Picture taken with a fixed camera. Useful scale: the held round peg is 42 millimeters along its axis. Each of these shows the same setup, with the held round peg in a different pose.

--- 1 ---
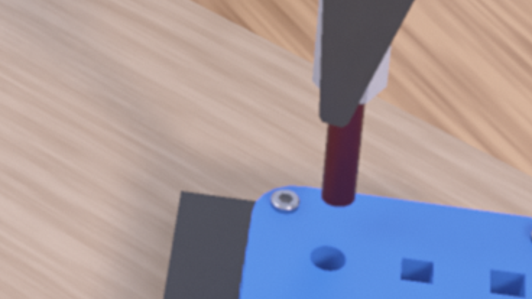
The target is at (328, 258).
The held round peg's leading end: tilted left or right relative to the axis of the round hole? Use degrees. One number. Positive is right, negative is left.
4
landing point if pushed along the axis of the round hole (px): (331, 227)
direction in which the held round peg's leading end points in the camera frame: [0.07, 0.76, 0.65]

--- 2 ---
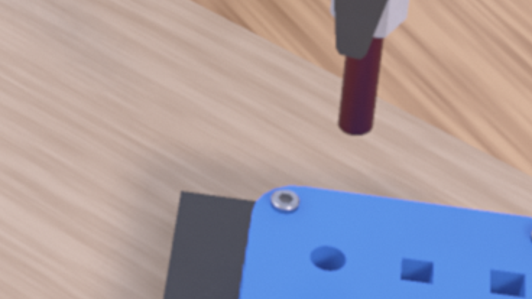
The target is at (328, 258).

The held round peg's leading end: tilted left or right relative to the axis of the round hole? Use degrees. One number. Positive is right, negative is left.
3
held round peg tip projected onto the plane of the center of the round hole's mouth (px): (336, 218)
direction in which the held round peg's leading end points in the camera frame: [0.09, 0.68, 0.72]

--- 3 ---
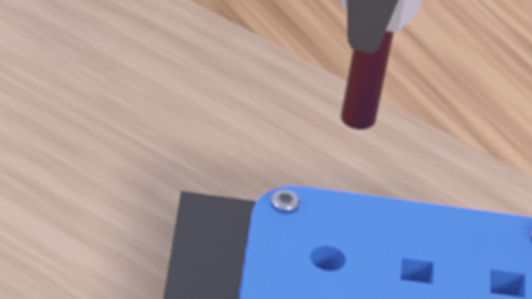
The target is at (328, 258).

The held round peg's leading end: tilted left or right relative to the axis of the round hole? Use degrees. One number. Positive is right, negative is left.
0
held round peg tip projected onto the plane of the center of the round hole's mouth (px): (334, 233)
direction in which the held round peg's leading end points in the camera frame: [0.04, 0.67, 0.74]

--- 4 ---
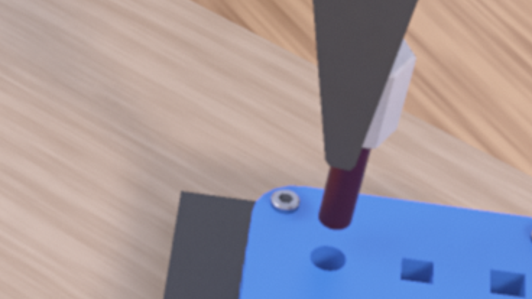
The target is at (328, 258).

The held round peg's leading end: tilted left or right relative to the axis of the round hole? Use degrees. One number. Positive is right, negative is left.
-2
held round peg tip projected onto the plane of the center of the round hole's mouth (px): (329, 243)
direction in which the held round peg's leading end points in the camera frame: [0.01, 0.62, 0.78]

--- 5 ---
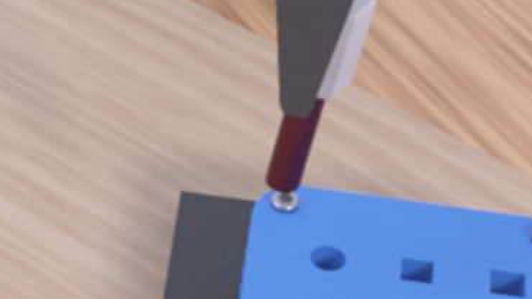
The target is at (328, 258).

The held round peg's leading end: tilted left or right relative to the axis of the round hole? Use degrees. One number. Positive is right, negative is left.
-5
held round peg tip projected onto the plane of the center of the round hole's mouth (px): (268, 261)
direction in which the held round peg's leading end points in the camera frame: [-0.05, 0.67, 0.74]

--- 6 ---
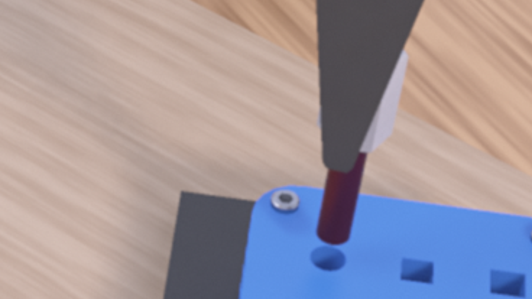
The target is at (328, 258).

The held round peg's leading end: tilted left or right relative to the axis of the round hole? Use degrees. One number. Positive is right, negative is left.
0
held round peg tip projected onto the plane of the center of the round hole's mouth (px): (328, 258)
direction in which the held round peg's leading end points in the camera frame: [0.02, 0.70, 0.72]

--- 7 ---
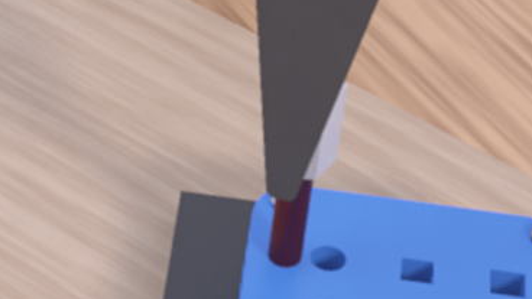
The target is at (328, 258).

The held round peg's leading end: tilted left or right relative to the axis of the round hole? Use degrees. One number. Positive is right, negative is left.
1
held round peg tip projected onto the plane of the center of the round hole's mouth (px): (284, 256)
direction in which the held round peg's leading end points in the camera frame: [0.05, 0.68, 0.73]

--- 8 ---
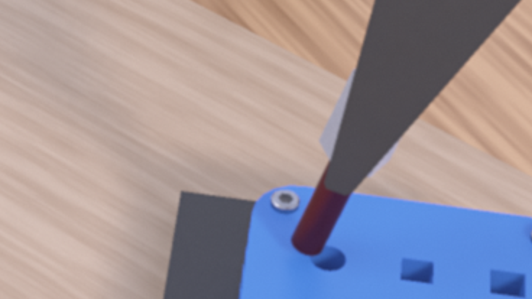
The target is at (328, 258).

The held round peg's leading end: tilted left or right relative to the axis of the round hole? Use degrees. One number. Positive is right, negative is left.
-11
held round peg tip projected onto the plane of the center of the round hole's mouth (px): (305, 252)
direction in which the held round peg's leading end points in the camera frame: [-0.15, 0.62, 0.77]
